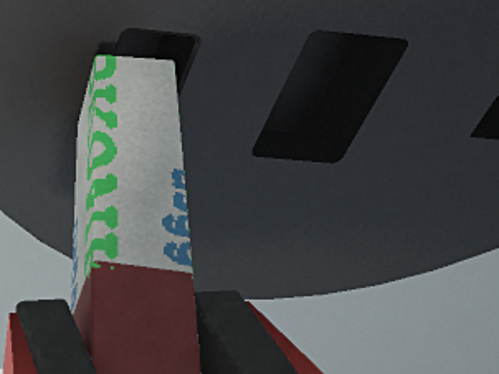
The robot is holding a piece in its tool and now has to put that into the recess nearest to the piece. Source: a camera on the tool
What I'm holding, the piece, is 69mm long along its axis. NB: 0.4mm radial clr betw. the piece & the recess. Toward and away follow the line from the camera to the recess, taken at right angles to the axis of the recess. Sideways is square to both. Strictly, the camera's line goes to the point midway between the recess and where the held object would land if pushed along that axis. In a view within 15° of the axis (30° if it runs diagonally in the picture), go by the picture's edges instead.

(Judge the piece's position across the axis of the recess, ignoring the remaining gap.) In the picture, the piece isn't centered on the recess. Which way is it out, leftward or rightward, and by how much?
Leftward, 4.6 mm
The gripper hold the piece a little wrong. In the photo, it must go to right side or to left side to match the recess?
Right side
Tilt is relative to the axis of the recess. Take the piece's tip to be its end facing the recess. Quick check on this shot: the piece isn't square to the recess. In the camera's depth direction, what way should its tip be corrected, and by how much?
Away from the camera, 3°
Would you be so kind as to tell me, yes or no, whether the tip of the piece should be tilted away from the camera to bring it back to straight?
Yes
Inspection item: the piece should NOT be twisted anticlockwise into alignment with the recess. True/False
True
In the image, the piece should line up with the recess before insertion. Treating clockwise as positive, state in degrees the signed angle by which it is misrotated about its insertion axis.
-9°
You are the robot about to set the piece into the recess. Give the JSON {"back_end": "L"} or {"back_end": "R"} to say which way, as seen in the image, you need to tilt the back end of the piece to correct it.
{"back_end": "R"}
